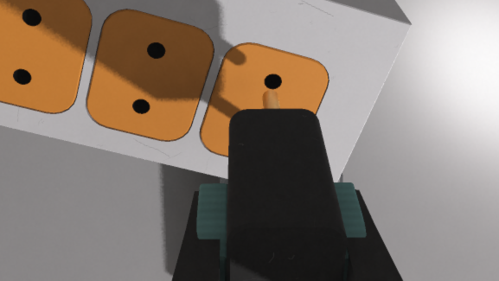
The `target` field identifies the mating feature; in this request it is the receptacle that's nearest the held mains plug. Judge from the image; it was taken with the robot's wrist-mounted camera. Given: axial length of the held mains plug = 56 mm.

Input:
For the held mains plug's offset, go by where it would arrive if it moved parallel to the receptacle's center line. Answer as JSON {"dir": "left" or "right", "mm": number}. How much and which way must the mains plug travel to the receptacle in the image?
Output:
{"dir": "left", "mm": 1.5}
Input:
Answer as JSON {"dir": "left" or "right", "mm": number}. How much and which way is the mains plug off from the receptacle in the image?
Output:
{"dir": "right", "mm": 1.5}
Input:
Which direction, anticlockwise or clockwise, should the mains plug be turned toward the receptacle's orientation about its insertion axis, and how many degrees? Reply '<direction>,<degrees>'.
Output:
clockwise,17.0
